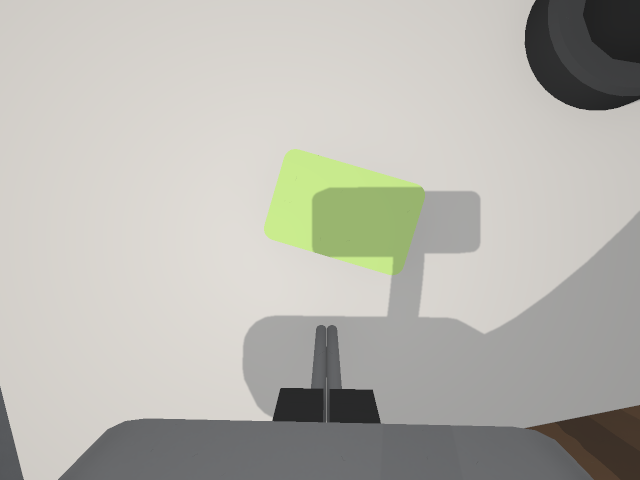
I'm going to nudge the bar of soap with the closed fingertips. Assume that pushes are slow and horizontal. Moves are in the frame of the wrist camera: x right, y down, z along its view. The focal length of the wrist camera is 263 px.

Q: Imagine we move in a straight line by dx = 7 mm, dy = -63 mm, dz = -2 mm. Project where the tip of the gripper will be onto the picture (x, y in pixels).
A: (337, 232)

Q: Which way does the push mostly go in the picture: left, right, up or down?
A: up

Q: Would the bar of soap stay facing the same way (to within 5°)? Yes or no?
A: Yes
